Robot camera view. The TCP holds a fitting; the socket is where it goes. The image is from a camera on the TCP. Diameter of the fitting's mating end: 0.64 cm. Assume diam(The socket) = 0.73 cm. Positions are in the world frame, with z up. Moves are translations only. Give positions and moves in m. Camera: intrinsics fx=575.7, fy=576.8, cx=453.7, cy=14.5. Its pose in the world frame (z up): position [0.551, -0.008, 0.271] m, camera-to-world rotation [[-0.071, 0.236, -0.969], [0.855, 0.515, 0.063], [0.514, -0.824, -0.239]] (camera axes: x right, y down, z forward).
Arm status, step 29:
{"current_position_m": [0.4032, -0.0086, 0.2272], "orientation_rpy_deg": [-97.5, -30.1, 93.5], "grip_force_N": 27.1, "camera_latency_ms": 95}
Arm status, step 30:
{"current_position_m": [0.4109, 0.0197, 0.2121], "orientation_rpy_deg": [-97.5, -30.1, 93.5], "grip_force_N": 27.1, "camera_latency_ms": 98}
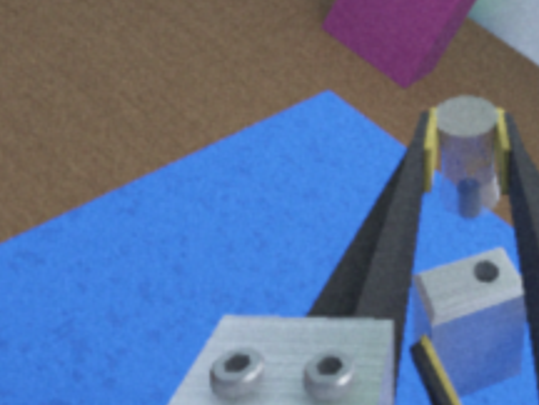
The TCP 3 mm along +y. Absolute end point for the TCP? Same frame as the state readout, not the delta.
[0.4109, 0.0227, 0.2121]
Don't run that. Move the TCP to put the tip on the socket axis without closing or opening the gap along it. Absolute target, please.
[0.4204, 0.0252, 0.2129]
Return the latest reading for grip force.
27.1 N
